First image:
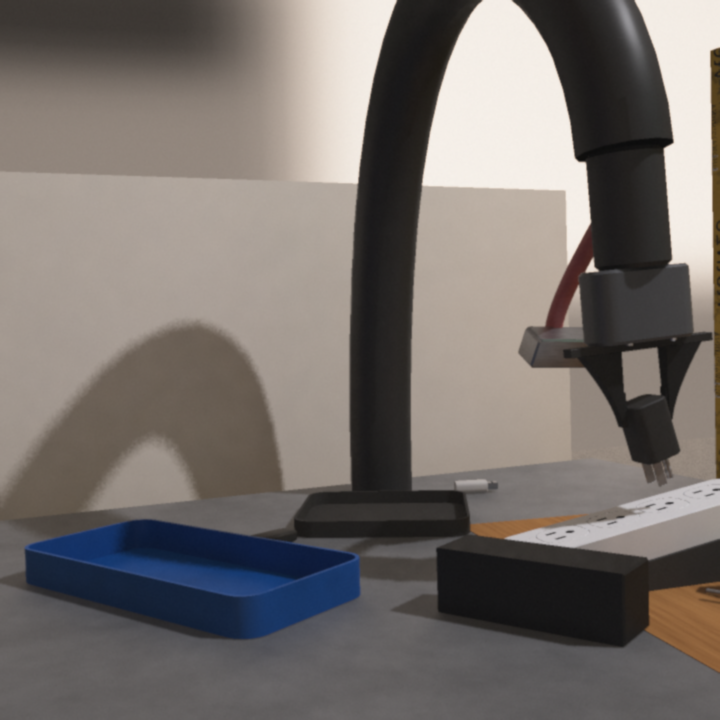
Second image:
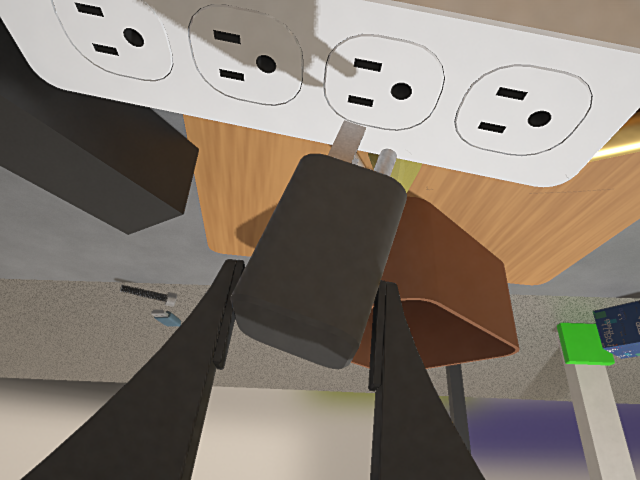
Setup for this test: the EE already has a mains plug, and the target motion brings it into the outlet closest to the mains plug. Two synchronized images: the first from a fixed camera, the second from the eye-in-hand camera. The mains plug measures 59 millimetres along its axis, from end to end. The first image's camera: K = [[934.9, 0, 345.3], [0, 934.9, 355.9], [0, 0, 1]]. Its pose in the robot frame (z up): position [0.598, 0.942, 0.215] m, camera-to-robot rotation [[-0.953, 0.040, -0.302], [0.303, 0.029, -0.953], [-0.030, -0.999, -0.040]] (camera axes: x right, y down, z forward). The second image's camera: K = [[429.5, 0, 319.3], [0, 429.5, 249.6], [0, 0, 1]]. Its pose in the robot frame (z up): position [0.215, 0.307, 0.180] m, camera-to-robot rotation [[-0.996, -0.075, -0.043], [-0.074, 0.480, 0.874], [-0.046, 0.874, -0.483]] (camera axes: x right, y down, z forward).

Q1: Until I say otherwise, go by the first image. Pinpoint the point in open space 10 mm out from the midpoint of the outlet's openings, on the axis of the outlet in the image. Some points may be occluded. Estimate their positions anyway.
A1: (660, 491)
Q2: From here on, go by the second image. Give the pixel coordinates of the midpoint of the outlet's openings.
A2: (381, 87)
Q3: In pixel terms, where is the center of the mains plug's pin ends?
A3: (369, 147)
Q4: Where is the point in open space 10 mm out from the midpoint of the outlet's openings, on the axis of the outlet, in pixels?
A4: (376, 111)
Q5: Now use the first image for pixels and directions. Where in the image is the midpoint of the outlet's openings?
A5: (662, 505)
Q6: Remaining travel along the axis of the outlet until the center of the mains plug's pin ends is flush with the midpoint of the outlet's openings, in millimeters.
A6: 18.3 mm
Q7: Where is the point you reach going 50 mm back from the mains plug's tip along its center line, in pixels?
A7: (643, 413)
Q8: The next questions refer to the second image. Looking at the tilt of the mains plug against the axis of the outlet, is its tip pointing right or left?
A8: Right
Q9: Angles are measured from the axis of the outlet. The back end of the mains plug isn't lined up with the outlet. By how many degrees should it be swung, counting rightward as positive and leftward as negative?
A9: +8°
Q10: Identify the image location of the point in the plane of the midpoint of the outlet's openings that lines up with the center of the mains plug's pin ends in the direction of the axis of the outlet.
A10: (377, 102)
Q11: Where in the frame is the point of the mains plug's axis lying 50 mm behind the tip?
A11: (305, 302)
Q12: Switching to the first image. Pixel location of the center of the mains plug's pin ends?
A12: (663, 481)
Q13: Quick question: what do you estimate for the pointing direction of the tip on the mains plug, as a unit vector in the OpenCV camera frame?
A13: [0.31, 0.94, 0.12]
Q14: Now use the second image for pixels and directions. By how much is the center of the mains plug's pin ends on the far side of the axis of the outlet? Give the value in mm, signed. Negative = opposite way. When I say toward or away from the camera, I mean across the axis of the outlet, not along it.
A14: 5.5
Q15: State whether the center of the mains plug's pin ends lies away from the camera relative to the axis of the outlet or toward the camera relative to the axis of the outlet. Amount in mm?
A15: Away, 5.5 mm
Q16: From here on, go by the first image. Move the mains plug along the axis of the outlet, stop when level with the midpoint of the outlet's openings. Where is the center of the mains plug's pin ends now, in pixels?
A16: (667, 506)
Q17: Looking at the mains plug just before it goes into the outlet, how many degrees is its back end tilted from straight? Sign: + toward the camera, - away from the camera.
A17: +4°
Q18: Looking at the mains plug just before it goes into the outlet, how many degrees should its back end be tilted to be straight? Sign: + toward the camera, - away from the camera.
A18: -4°
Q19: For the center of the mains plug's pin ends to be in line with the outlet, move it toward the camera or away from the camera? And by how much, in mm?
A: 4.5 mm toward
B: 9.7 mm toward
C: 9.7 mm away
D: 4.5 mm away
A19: D
